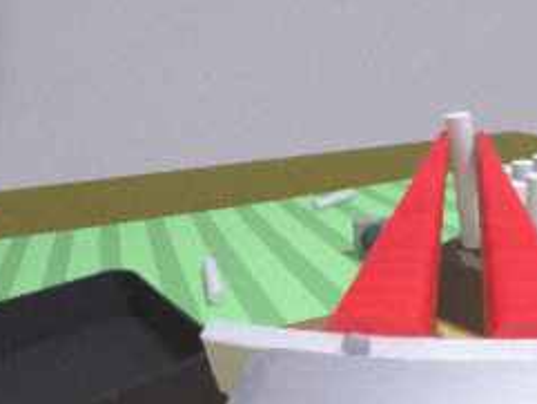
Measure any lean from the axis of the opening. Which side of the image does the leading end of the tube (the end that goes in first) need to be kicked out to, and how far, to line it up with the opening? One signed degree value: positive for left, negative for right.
7.9°
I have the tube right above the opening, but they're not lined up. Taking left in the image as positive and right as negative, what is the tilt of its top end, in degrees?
7.9°
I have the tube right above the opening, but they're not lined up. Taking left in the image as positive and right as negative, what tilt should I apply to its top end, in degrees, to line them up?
-7.9°
